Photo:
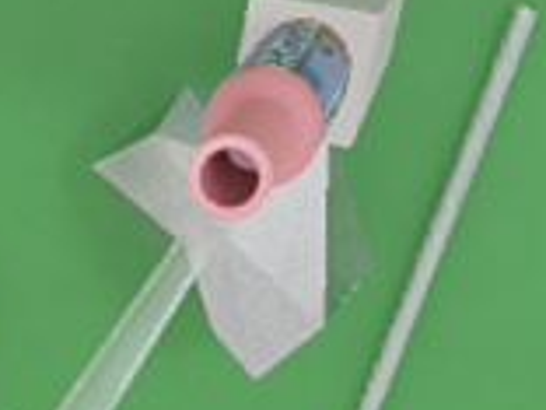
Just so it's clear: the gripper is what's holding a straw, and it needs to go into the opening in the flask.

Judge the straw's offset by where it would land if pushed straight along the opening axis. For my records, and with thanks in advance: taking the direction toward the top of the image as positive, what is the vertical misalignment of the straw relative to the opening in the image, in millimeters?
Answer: -11.6 mm
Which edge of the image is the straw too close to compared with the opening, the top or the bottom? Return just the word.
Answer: bottom
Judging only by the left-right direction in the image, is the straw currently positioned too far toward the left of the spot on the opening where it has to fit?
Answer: Yes
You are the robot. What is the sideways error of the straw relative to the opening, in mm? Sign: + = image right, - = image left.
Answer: -5.0 mm
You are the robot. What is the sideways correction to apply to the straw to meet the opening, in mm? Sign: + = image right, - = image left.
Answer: +5.0 mm
